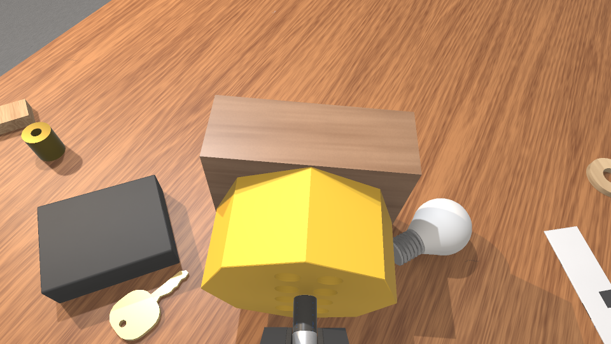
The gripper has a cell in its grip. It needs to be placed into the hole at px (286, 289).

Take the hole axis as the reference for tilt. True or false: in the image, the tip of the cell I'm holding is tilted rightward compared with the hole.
False
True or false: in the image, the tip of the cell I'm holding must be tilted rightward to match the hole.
True
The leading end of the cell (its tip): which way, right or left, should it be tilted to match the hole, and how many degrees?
Right, 2.6°
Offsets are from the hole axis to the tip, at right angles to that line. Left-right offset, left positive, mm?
-8.6 mm
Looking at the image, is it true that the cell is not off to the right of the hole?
No
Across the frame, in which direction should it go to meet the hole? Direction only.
left
